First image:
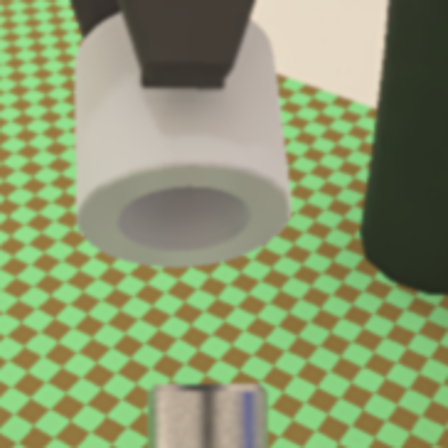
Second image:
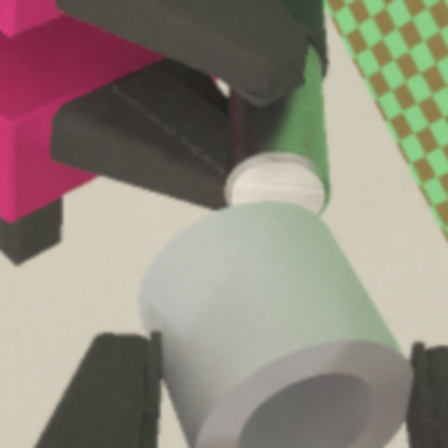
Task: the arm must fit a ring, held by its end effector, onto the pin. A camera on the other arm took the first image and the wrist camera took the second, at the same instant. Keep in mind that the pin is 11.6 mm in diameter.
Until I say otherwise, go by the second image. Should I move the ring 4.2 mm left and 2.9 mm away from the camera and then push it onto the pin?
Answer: No. That move goes the wrong way. Tilt the ring's back end 20.0° left, pivoting on its leading end. Move the ring 4.2 mm right and 2.9 mm away from the camera. Then slide it straight on.
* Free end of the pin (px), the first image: [207, 384]
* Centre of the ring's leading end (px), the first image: [184, 220]
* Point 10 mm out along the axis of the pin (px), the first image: [206, 280]
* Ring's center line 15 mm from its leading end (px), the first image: [175, 90]
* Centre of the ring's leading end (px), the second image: [237, 279]
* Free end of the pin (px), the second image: [278, 197]
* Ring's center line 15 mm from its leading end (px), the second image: [294, 397]
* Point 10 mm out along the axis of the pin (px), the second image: [279, 262]
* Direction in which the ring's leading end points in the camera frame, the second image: [-0.32, -0.57, 0.76]
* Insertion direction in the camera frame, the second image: [0.03, -0.60, 0.80]
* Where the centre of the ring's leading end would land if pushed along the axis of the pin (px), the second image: [239, 176]
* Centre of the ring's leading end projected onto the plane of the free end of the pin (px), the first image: [185, 383]

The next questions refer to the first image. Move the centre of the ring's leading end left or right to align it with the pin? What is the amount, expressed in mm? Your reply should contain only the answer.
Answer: Right, 2.1 mm

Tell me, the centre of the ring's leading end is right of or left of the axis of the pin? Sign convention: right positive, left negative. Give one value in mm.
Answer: -2.1
